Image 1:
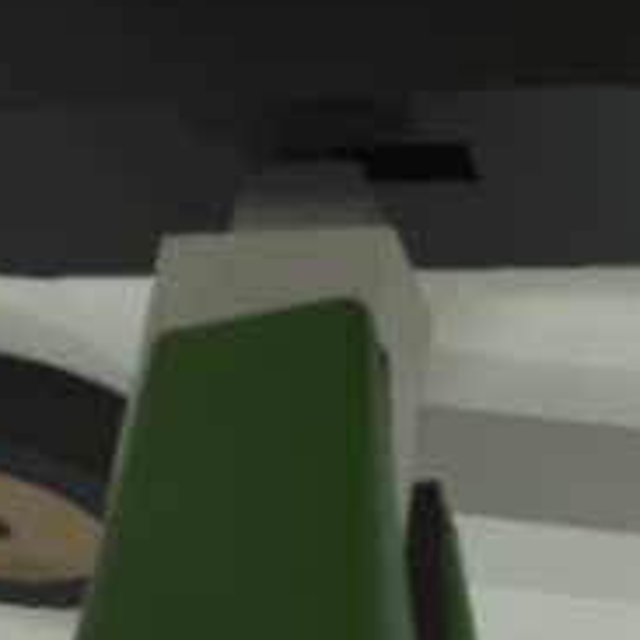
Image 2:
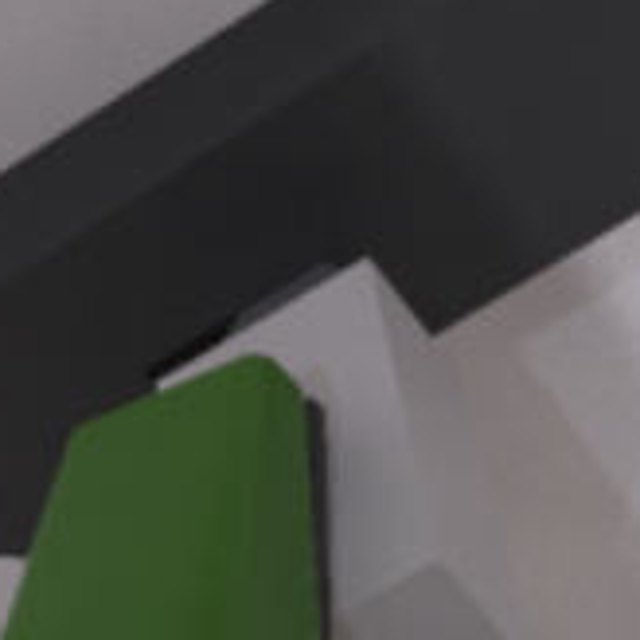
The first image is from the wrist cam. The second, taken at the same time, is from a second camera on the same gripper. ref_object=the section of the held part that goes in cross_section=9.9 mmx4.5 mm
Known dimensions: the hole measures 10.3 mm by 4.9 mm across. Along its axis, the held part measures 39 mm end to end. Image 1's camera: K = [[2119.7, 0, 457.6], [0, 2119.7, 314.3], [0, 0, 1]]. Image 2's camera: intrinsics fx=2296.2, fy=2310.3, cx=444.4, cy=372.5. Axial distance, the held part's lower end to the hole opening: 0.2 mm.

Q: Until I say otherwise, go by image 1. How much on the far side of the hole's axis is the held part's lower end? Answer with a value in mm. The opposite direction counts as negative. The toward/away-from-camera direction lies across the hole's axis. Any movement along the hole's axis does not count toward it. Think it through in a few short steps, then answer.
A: Image 1: tip at (317, 175), hole at (405, 163)
Image 2: tip at (295, 302), hole at (220, 357)
Let g be the gap along the axis, d the offset away from image 1's camera, and s the offset to the right in image 1
s ≈ -6.2 mm
In image 1 it looks 1.9 mm out along the axis: 0.83 g + 0.56 d + 0.01 s = 1.9
In image 2 it looks -2.9 mm out along the axis: 0.58 g - 0.81 d + 0.07 s = -2.9
Solving: g = 0.2 mm, d = 3.2 mm
=> 3.2
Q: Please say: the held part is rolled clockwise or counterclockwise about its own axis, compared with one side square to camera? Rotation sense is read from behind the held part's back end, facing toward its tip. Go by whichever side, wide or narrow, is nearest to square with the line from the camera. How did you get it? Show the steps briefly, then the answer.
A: Across its tip, its midline runs from (273, 177) to (362, 173)
Square to the camera, that would run from (271, 167) to (363, 183)
So it's rolled about 22° counterclockwise
=> Counterclockwise
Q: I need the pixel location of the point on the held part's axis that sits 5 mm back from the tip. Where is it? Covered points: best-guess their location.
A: (308, 231)
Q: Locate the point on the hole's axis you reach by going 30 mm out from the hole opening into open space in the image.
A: (343, 534)
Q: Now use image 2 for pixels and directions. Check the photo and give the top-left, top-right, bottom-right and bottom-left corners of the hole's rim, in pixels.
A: (141, 371), (260, 297), (298, 342), (180, 414)
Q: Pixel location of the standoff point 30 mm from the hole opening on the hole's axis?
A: (267, 638)
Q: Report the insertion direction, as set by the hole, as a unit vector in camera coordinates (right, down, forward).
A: [-0.18, -0.58, 0.79]
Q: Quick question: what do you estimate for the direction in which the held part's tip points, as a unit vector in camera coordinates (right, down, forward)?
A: [-0.16, -0.59, 0.79]
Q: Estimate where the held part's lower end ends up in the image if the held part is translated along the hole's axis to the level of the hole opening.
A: (294, 300)
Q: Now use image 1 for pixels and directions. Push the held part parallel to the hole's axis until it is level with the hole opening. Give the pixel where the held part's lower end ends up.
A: (318, 172)
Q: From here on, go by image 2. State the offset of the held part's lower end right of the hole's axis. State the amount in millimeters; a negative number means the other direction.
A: 6.0
